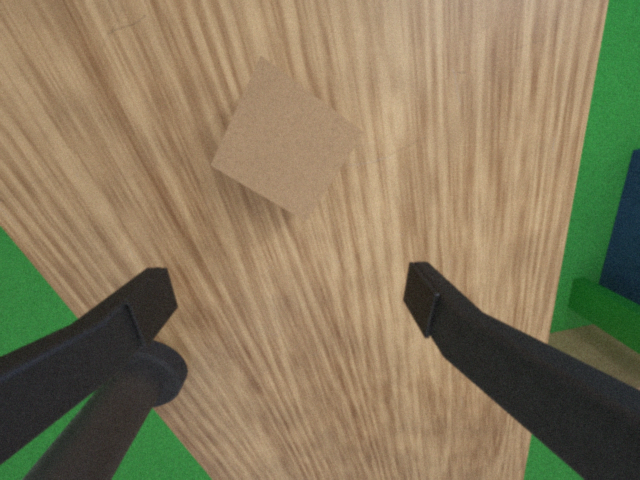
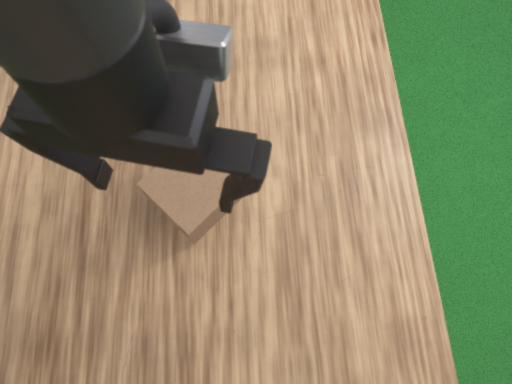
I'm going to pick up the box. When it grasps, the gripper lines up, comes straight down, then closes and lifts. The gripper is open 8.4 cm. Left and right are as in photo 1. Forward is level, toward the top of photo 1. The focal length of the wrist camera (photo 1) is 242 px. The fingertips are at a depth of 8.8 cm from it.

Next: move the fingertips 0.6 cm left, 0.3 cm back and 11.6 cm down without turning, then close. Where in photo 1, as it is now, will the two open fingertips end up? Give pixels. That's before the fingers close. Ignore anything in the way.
(241, 207) and (345, 206)

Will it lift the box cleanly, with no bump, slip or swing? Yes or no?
No

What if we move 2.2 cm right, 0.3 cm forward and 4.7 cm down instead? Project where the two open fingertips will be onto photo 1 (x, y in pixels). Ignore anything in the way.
(259, 230) and (414, 228)

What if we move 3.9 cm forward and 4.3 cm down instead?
(200, 161) and (383, 161)

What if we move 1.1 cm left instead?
(141, 288) and (375, 282)
